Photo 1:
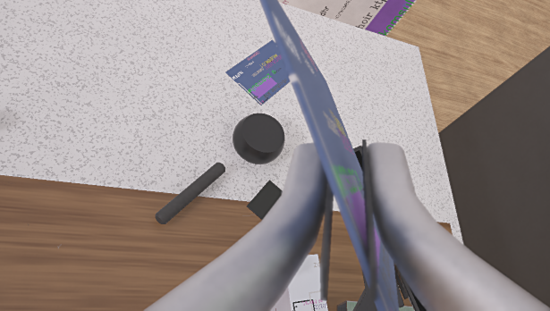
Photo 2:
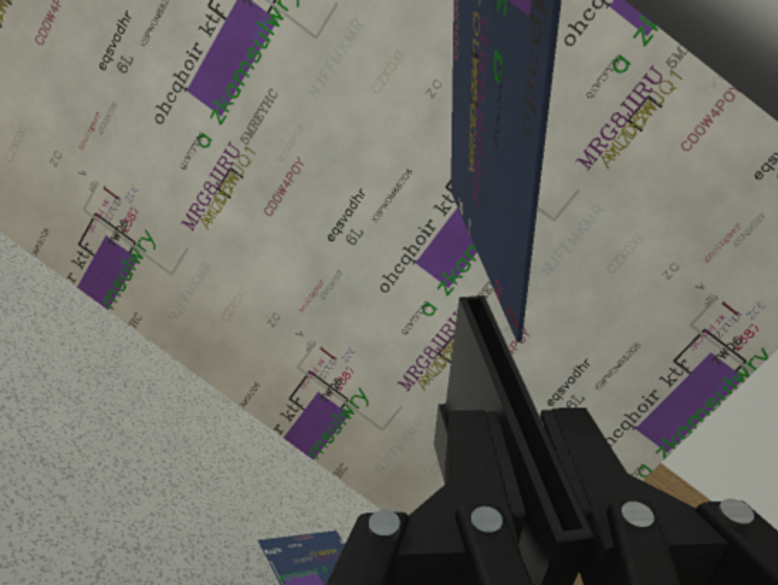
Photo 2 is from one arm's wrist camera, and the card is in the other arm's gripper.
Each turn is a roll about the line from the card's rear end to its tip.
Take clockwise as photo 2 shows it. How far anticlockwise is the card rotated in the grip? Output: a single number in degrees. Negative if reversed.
22
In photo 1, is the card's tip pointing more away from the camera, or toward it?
away
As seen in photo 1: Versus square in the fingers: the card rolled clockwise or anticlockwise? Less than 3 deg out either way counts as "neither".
anticlockwise
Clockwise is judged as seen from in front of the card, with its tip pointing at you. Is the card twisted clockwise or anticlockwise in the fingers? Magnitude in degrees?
22 deg clockwise
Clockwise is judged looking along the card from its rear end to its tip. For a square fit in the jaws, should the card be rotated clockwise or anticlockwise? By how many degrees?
22 deg clockwise
